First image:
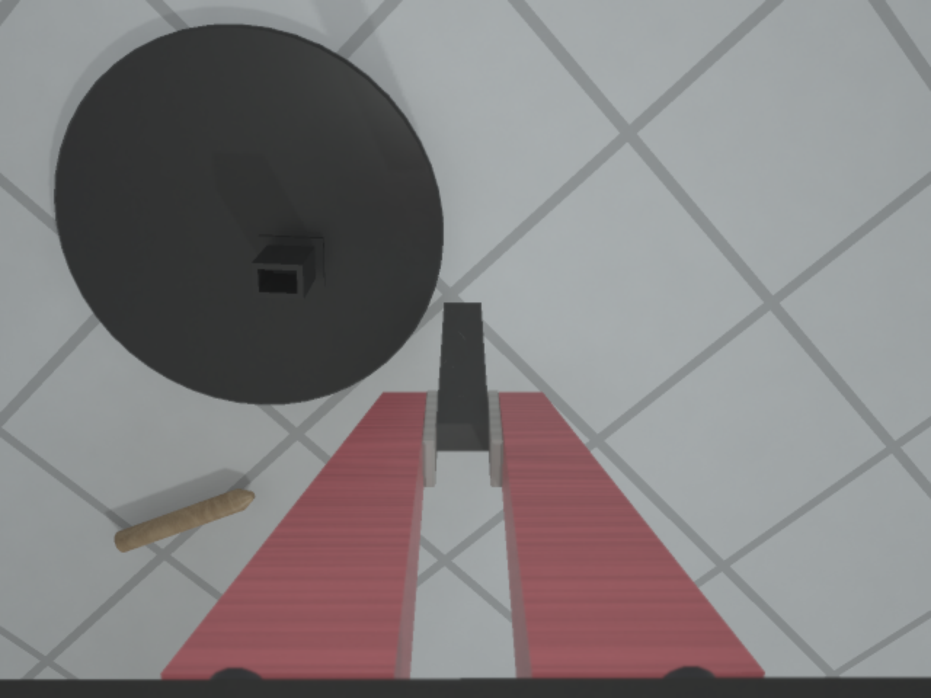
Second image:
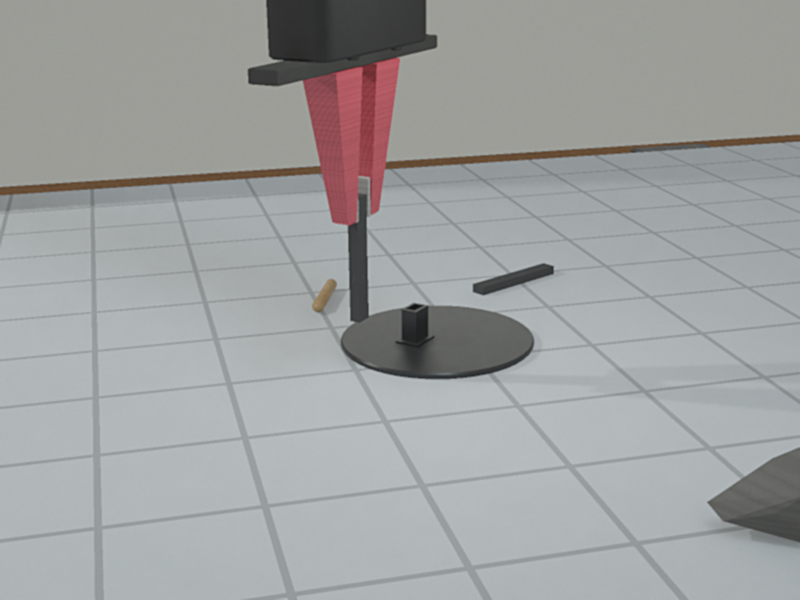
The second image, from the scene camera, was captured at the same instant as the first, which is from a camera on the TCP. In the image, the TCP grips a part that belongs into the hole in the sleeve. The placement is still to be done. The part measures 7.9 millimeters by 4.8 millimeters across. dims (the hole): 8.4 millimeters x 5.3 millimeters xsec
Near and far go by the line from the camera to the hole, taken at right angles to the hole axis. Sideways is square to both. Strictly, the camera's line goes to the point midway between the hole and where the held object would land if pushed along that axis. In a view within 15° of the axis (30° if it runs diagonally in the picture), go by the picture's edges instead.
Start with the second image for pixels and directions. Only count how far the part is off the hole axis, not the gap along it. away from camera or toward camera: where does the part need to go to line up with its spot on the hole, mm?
away from camera, 32 mm
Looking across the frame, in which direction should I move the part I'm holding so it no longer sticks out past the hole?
To the right.
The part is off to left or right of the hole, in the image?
Left
